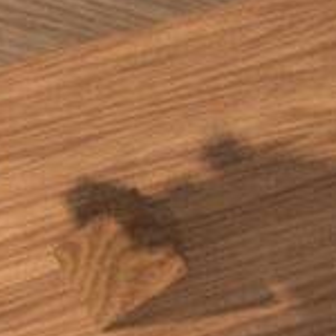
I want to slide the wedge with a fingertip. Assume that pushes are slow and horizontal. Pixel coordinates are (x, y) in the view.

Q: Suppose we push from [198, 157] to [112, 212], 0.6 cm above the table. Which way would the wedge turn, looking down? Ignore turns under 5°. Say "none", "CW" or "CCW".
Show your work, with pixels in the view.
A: In the view, it goes mostly left.
The center of mass is at [130, 252].
The push's line passes above the center of mass.
Pushing left, above the center of mass, turns it counterclockwise.
Answer: CCW
